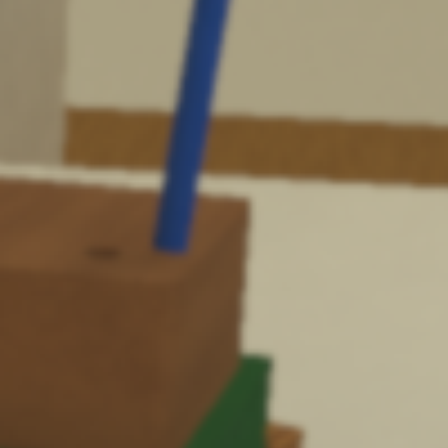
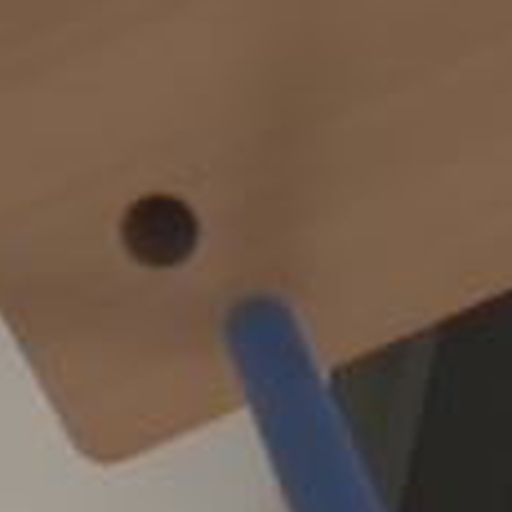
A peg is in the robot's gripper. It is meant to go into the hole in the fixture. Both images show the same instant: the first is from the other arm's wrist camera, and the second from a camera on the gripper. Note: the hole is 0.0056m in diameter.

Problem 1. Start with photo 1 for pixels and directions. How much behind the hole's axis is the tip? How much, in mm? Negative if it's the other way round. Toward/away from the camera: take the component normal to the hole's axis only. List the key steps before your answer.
Photo 1: tip at (168, 250), hole at (102, 253)
Photo 2: tip at (258, 329), hole at (160, 231)
Let g be the gap along the axis, d the offset away from photo 1's camera, and s the offset to the right in photo 1
s ≈ 10.0 mm
In photo 1 it looks 0.8 mm out along the axis: 0.97 g + 0.25 d = 0.8
In photo 2 it looks 5.8 mm out along the axis: 0.33 g - 0.72 d + 0.62 s = 5.8
Solving: g = 0.6 mm, d = 0.8 mm
Answer: 0.8
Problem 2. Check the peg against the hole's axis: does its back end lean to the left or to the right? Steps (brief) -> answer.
Tip at (168, 250)
30 mm back along its center line: (204, 44)
If it were straight, that would be at (180, 44)
The difference has a component of 24.4 px to the right
At about 6.93 px/mm, that's 24.4 / 6.93 = 3.5 mm
Its back end leans asin(3.5 / 30) = 7° that way, so its tip points to the left
Answer: right
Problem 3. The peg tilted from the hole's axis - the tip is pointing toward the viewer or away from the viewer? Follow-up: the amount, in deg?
7° toward
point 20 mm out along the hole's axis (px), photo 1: (107, 118)
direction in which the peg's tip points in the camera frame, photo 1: [-0.14, 0.94, 0.31]
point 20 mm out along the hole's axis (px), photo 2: (142, 332)
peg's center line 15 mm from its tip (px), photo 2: (293, 411)
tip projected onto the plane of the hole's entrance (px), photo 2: (258, 326)
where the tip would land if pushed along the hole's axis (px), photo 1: (168, 254)
